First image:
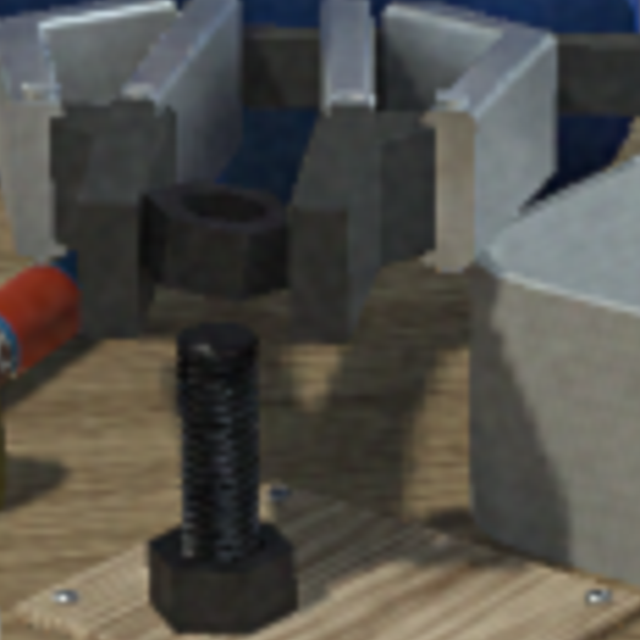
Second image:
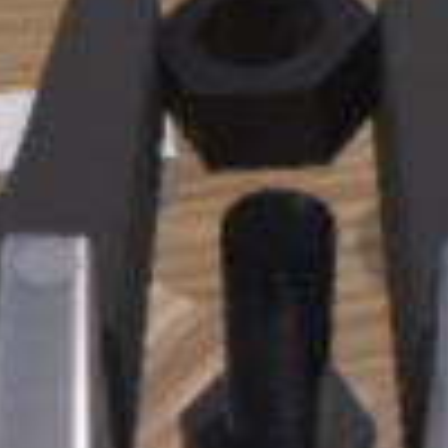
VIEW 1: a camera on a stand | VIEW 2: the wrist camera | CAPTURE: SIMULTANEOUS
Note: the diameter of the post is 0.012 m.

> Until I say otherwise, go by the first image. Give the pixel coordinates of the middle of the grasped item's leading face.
(212, 274)
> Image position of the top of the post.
(216, 335)
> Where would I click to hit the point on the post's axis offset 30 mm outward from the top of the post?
(212, 134)
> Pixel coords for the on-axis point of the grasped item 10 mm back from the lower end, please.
(222, 207)
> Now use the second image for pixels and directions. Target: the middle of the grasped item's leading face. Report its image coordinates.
(276, 106)
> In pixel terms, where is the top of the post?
(278, 222)
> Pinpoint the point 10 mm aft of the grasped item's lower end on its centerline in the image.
(260, 27)
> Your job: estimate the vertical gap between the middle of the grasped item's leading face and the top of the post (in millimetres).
11.1 mm
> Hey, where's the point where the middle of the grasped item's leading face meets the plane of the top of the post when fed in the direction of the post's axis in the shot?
(275, 188)
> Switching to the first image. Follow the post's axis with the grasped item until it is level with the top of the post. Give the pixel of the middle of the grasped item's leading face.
(214, 348)
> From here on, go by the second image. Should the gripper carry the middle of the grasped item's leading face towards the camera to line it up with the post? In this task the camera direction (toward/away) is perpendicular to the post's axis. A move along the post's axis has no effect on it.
Yes
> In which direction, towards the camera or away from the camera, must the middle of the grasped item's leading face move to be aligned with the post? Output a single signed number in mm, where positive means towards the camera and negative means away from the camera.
5.2
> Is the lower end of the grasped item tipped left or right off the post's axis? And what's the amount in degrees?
Right, 8°
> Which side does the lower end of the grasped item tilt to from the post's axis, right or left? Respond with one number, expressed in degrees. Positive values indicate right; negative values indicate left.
8
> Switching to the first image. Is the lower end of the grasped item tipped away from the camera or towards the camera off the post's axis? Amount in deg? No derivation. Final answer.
0°
